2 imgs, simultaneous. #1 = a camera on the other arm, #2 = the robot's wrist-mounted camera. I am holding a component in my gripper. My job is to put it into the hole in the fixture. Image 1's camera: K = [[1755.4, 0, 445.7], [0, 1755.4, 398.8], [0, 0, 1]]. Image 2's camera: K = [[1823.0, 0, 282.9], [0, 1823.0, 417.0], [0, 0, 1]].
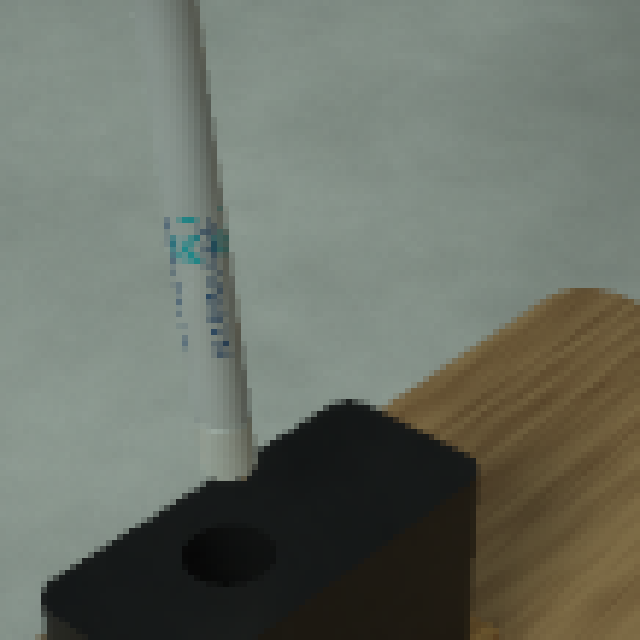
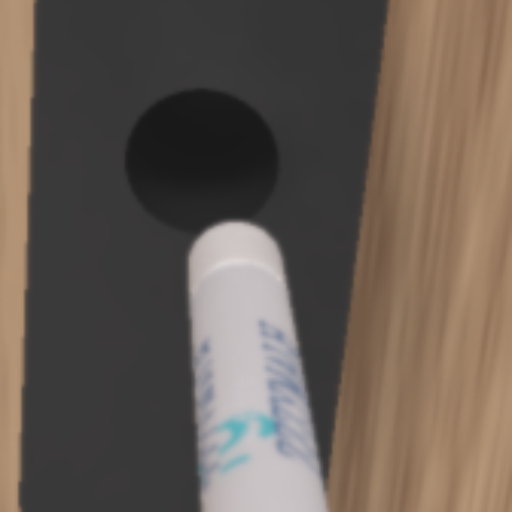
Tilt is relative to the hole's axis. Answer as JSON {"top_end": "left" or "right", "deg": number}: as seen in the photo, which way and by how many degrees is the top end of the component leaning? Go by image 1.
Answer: {"top_end": "left", "deg": 4}

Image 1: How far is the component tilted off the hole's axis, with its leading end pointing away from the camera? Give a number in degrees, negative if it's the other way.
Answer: -1

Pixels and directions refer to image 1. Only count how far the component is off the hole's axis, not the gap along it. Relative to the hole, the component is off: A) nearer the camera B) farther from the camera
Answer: B
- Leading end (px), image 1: (230, 469)
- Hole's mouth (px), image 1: (229, 554)
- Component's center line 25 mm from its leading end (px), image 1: (211, 334)
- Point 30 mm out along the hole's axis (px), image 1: (221, 397)
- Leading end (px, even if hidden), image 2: (234, 262)
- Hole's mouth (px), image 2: (202, 162)
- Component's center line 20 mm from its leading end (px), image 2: (245, 352)
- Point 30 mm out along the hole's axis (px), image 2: (189, 295)
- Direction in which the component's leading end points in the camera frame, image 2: [-0.07, -0.45, 0.89]
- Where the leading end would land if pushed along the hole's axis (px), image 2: (237, 211)
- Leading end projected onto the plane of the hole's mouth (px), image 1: (233, 530)

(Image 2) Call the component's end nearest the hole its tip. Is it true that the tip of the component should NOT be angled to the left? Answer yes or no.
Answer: yes

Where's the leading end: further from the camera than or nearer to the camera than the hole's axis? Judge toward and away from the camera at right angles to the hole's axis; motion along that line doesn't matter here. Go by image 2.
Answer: Further

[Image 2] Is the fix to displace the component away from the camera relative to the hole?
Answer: No
